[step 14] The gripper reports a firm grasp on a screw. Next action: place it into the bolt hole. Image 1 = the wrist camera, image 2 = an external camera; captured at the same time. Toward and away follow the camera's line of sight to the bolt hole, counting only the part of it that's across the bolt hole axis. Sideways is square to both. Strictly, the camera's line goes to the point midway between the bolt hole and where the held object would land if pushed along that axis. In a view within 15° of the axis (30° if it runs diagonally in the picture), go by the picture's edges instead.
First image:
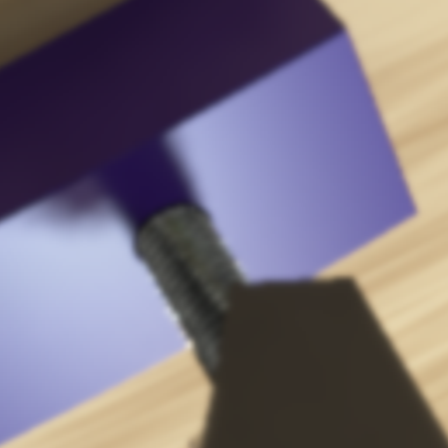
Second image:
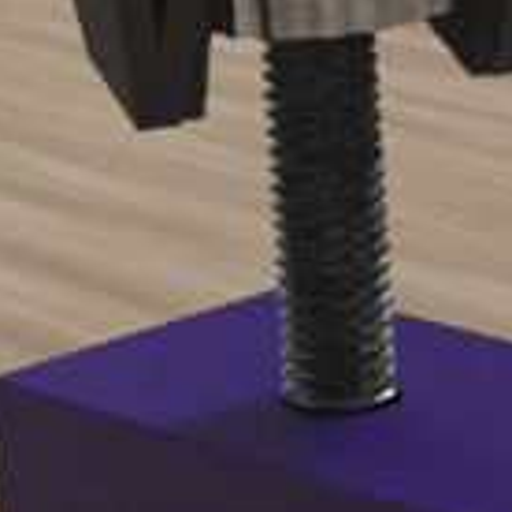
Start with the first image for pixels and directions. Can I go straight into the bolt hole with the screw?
Yes. It's lined up and straight, so guide it straight in.
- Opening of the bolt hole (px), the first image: x=173, y=235
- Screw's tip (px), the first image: x=173, y=236
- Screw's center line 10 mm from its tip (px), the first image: x=213, y=302
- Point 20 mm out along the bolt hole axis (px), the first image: x=257, y=376
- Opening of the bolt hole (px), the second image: x=341, y=397
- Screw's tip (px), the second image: x=341, y=395
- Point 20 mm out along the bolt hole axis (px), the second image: x=325, y=111
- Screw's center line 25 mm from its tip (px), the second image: x=318, y=35
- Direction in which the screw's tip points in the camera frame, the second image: [0.09, 0.96, 0.27]
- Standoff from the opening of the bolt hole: 0.000 m
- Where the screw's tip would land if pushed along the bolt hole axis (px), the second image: x=341, y=397
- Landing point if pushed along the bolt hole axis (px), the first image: x=172, y=235
